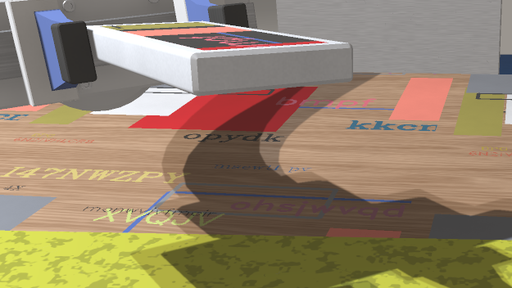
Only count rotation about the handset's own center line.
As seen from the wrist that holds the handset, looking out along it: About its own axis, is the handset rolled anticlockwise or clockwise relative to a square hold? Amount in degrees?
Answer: 5 degrees anticlockwise
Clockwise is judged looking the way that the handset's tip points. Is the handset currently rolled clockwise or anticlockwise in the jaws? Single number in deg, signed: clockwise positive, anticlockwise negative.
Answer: -5
